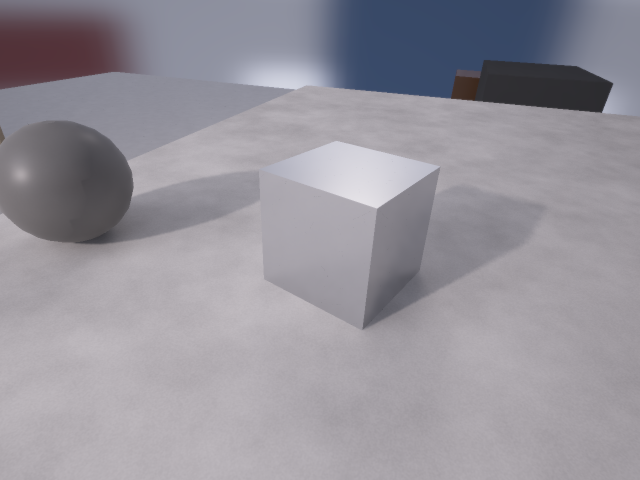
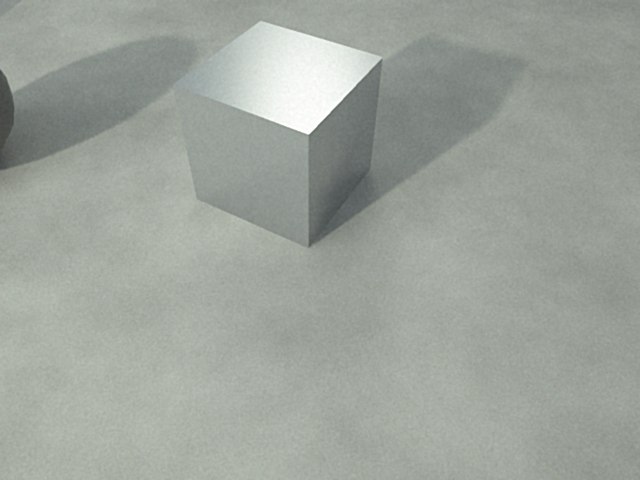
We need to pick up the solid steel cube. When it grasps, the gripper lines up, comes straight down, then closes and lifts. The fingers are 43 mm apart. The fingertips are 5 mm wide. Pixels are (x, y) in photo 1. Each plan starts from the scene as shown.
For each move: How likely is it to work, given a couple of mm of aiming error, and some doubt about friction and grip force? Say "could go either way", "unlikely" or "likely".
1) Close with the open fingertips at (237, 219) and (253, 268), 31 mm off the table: unlikely
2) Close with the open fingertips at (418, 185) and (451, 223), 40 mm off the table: unlikely
